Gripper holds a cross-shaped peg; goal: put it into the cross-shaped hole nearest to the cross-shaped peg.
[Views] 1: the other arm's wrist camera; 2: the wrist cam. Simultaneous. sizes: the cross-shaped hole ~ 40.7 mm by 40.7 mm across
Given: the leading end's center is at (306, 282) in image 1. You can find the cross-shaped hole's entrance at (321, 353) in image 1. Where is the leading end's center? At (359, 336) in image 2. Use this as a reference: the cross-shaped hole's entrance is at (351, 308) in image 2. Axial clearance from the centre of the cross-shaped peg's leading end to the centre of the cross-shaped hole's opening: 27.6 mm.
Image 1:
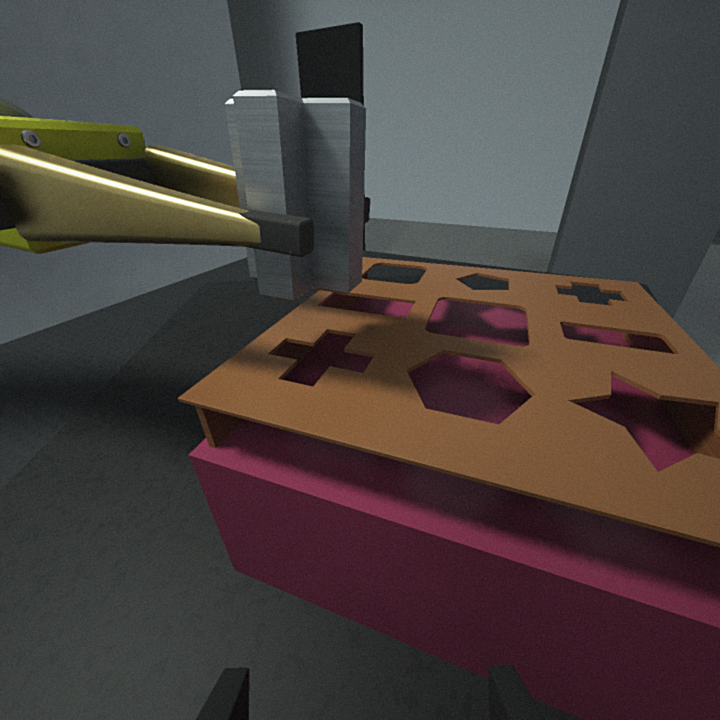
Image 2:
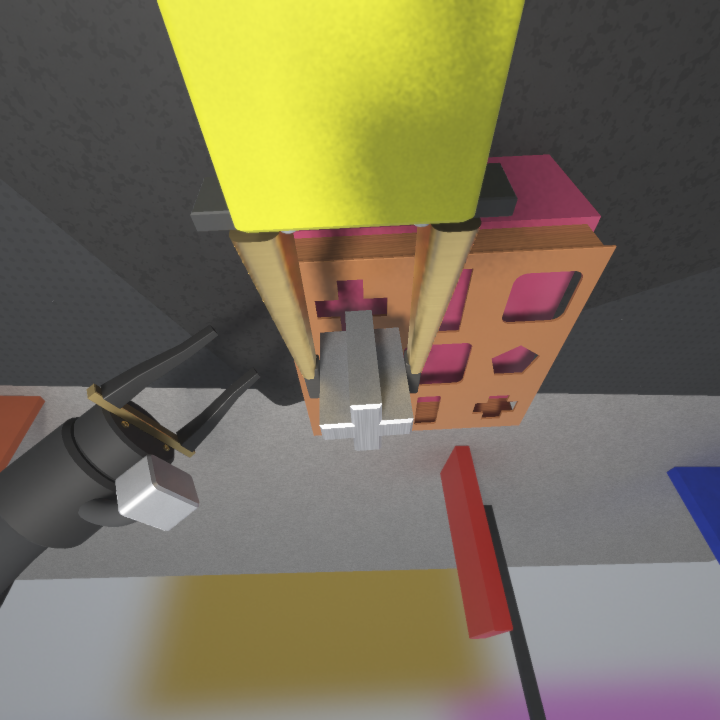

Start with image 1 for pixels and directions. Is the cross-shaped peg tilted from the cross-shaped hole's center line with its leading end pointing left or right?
left
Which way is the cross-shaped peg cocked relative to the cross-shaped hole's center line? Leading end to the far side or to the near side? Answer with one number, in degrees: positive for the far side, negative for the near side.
0
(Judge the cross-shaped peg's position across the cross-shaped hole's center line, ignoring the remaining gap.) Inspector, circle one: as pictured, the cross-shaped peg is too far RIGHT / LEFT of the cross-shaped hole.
Left
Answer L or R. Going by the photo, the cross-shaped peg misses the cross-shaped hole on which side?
L
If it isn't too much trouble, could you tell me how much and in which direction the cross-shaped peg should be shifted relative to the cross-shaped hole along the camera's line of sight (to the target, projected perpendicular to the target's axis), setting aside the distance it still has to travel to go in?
6.1 mm toward the camera
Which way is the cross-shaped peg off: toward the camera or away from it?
Away from the camera, 6.1 mm.
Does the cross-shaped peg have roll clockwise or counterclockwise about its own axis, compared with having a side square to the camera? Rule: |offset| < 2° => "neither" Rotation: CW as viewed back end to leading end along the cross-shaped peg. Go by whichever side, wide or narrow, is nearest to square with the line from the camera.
clockwise
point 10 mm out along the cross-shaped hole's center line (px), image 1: (319, 331)
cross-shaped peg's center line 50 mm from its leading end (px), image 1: (296, 118)
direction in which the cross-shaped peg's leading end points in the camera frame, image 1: [-0.03, 0.86, 0.50]
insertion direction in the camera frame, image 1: [0.01, 0.86, 0.51]
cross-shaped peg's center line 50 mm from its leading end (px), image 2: (366, 422)
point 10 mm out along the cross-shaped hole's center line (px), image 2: (352, 321)
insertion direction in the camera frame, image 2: [-0.04, -0.76, 0.64]
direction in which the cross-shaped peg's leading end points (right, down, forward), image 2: [-0.06, -0.78, 0.62]
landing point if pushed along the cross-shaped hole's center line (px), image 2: (358, 300)
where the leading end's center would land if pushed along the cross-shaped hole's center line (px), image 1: (312, 347)
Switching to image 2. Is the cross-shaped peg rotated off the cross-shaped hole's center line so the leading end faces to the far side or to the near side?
near side
